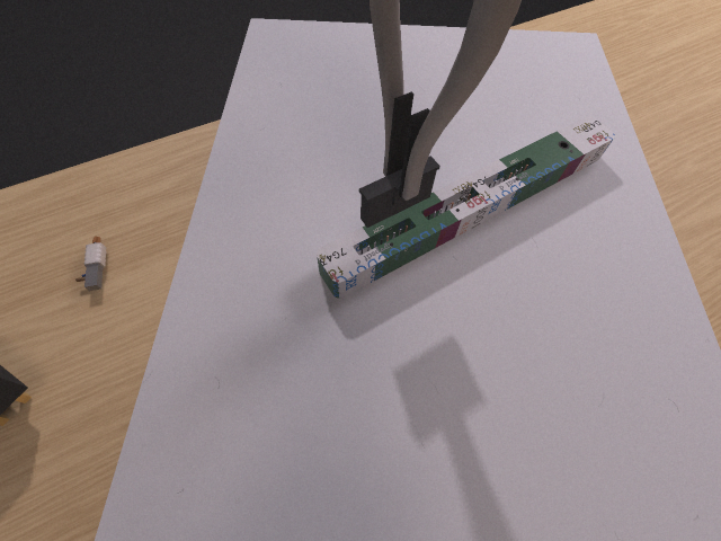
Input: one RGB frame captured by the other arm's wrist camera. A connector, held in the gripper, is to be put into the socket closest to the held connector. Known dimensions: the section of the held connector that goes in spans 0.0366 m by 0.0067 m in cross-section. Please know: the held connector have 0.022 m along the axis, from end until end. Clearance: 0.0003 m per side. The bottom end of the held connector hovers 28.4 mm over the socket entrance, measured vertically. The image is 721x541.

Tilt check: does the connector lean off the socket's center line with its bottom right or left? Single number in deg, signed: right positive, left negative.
0.0

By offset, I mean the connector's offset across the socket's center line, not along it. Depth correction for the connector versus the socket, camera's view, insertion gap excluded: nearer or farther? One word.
farther

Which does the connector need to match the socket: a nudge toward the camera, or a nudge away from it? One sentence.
It needs a nudge away from the camera.

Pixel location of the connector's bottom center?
[395, 207]

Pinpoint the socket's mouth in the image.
[385, 236]

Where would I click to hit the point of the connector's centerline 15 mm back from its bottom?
[398, 187]

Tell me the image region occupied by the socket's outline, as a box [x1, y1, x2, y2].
[352, 217, 416, 255]

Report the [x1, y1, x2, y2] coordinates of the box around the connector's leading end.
[359, 188, 430, 228]

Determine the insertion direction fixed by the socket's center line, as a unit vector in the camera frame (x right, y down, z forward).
[-0.02, 0.49, 0.87]

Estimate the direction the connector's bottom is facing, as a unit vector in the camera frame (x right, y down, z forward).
[-0.02, 0.49, 0.87]

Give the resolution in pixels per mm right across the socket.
1.8

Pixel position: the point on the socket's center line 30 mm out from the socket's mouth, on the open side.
[389, 201]

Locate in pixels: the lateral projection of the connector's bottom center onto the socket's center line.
[389, 203]

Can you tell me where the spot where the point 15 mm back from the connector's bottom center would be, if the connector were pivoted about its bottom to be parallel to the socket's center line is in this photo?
[398, 187]
